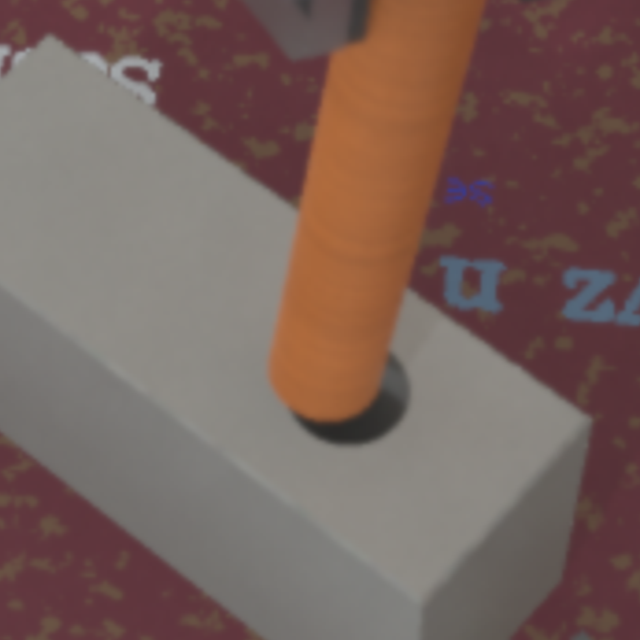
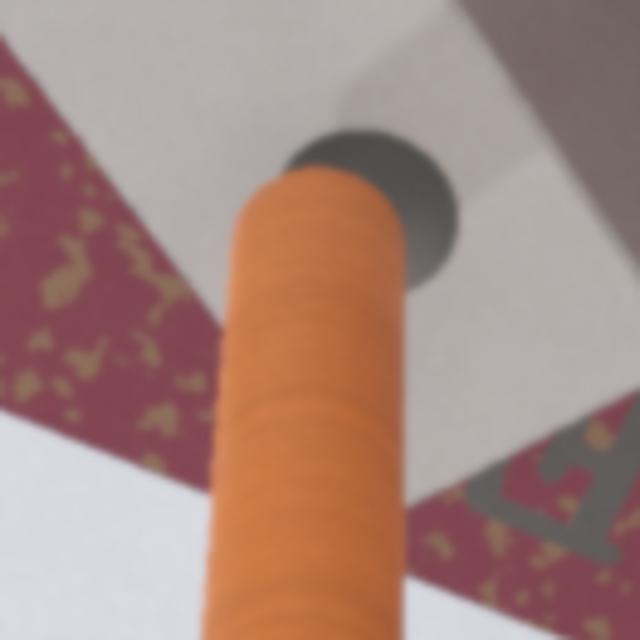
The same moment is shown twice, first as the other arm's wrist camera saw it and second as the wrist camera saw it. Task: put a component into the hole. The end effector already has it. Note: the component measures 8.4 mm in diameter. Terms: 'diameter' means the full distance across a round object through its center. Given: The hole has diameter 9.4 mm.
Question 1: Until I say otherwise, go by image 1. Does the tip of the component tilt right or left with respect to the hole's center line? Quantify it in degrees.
left, 6°
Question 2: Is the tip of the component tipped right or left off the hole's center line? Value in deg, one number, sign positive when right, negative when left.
-6
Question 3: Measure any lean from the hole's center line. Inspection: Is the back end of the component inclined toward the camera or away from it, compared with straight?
The back end is inclined 2° away from the camera.
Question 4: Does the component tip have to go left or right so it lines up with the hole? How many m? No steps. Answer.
right, 0.0018 m
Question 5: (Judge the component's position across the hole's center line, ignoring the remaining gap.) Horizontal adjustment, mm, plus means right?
1.8 mm
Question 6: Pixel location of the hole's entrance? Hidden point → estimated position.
(348, 390)
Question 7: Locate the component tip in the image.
(324, 371)
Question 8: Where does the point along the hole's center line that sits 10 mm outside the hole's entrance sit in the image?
(350, 324)
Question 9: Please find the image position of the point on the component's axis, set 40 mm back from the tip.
(403, 43)
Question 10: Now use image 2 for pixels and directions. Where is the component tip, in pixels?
(318, 247)
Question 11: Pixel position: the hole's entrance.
(365, 215)
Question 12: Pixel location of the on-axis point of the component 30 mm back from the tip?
(305, 581)
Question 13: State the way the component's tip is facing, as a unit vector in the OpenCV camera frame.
[-0.02, -0.59, 0.80]
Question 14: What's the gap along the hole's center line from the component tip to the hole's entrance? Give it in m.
0.0038 m
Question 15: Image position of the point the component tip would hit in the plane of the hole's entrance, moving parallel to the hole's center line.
(328, 211)
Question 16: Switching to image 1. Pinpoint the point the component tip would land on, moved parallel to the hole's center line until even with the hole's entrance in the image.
(323, 395)
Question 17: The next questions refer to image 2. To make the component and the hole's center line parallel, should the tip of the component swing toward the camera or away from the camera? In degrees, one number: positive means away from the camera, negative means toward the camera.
-2
